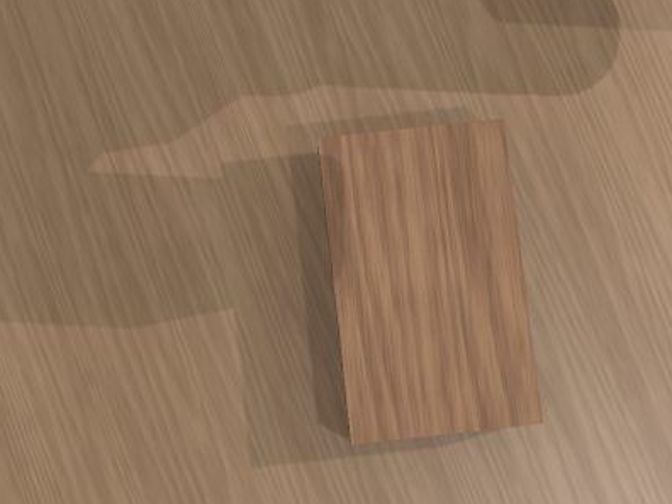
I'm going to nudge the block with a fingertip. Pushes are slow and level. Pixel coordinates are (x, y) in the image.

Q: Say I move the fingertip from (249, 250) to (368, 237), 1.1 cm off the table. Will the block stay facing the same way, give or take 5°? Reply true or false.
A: false
